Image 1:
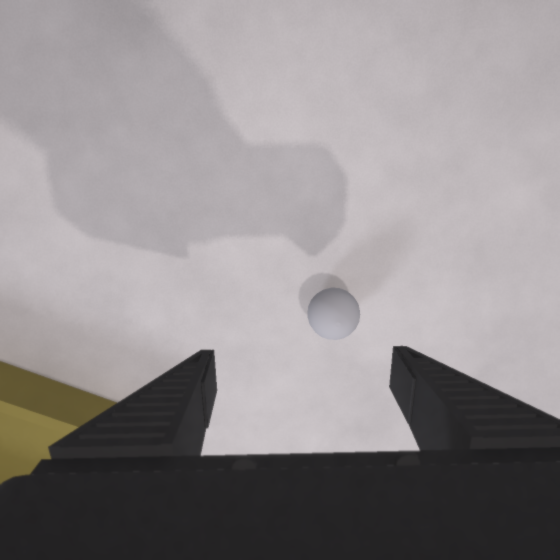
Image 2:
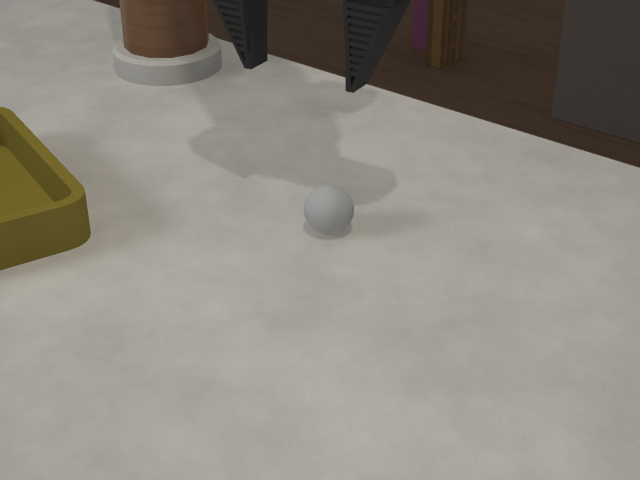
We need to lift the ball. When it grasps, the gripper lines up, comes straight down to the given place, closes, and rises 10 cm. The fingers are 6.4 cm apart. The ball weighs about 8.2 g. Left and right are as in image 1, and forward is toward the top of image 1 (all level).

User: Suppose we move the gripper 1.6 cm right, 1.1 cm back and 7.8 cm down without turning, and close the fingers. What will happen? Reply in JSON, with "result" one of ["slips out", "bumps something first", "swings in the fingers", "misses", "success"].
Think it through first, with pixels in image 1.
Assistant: Open fingertips: (264, 312) and (375, 310)
Their height above the table: 1.2 cm
Way in: clear.
The fingers overlap it by 1.7 cm from their tips.
Width at the pads: 2.9 cm
Once gripped, the pads press on it head-on.
Weight: about 8.2 g
Center of mass: (333, 313), 0.1 cm horizontally from the middle of where it's gripped
The pads can hold that.
Answer: {"result": "success"}

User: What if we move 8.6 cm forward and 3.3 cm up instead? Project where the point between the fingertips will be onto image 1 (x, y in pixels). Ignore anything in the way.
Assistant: (324, 94)

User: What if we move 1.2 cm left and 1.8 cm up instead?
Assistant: (270, 400)
